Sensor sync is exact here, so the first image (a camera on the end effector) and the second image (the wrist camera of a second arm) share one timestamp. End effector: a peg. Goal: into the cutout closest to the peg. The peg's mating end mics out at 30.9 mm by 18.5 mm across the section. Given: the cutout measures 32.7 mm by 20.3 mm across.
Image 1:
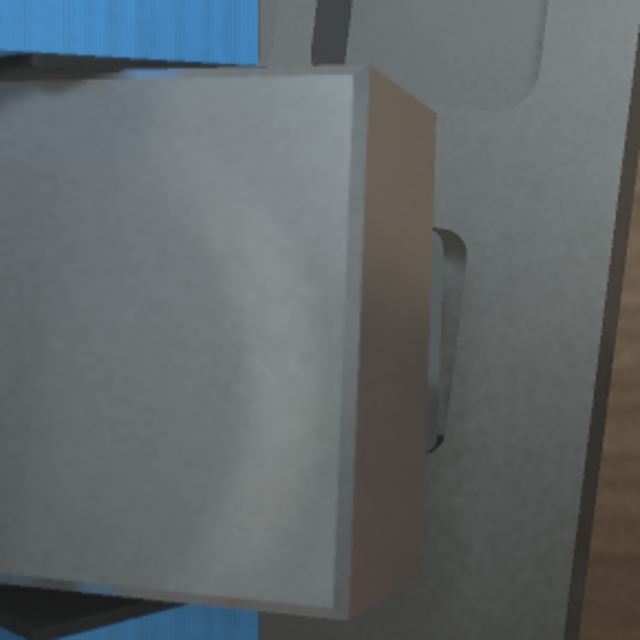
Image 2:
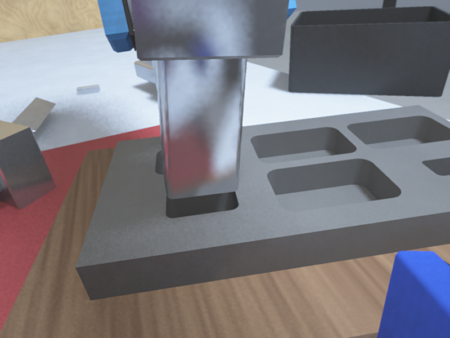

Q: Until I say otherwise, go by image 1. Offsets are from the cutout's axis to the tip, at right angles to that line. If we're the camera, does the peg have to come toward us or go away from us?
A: away from us
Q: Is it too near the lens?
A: Yes
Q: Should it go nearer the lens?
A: No
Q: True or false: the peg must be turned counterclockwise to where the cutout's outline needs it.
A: False
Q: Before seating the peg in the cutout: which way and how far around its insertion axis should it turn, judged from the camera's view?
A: clockwise 7°
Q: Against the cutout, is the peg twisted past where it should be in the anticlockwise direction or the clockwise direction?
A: anticlockwise
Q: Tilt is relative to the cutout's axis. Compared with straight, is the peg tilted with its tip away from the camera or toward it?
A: It's tilted with its tip away from the camera.
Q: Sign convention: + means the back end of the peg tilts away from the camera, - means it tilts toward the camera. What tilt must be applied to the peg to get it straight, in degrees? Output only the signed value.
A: +3
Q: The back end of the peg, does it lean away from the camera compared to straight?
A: No
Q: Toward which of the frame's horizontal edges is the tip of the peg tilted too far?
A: Toward the bottom edge
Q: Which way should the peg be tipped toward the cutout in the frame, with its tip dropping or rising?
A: rising
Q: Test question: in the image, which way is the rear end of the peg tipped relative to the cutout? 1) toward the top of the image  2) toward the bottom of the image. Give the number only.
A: 1
